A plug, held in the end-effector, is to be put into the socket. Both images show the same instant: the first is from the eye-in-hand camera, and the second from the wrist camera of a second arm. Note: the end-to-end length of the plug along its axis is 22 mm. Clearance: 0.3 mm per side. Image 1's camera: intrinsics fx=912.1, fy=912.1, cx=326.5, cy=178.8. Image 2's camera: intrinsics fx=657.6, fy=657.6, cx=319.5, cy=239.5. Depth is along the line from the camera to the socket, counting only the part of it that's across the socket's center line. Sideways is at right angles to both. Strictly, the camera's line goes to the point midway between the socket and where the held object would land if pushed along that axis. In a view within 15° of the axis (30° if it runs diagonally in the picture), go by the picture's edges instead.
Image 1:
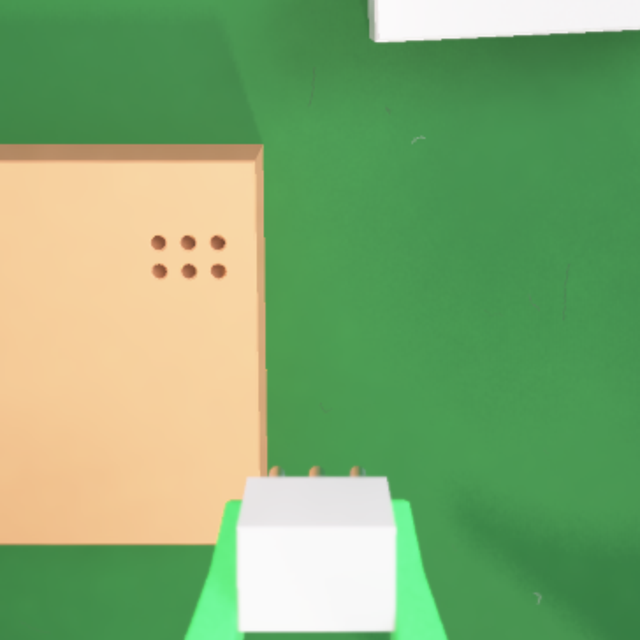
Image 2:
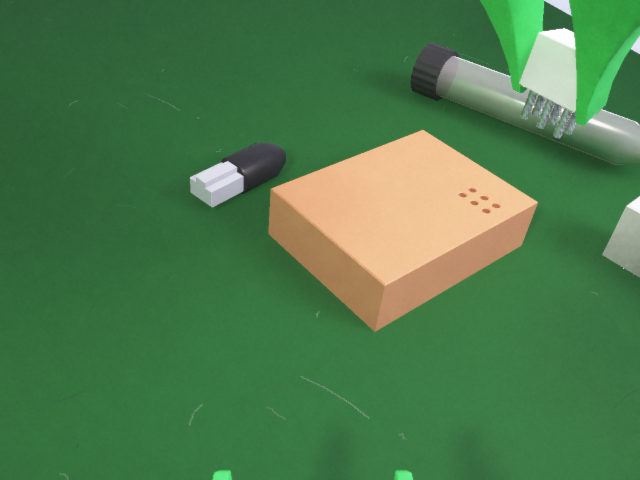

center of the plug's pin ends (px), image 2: x=545, y=125

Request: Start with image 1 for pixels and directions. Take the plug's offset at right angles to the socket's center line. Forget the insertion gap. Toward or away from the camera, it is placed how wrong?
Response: Too far away from the camera
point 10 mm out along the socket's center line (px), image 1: x=178, y=274
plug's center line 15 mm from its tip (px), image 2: x=569, y=69
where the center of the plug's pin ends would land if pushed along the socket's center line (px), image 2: x=497, y=258

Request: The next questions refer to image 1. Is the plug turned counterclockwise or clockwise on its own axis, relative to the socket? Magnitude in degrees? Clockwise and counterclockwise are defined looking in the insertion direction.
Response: 0 degrees
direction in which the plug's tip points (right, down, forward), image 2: [-0.18, 0.79, 0.58]
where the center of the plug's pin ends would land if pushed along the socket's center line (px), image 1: x=320, y=357

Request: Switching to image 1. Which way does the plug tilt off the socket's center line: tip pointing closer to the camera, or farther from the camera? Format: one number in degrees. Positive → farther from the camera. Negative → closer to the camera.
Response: 6

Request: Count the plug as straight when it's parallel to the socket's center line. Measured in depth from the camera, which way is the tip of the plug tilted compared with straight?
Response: Away from the camera
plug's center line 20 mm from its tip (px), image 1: x=316, y=573
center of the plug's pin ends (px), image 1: x=317, y=493
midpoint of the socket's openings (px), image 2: x=479, y=199
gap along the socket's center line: 45.3 mm
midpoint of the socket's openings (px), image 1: x=188, y=257

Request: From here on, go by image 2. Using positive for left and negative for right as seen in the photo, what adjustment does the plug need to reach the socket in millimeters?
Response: +11.0 mm
